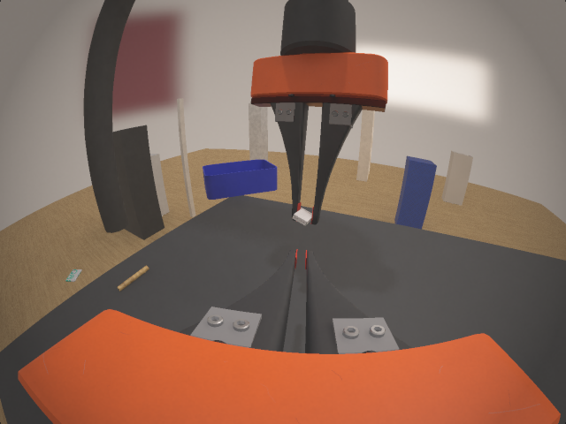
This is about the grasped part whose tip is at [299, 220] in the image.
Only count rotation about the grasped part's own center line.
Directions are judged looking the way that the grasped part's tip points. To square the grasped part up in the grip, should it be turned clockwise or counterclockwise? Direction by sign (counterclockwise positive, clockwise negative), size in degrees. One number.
-19
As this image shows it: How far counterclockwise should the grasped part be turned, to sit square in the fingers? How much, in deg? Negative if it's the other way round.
+19
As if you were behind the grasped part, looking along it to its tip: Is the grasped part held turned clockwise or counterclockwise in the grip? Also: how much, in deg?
19° counterclockwise
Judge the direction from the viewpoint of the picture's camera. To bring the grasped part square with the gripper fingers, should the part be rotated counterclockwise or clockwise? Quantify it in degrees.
19° counterclockwise
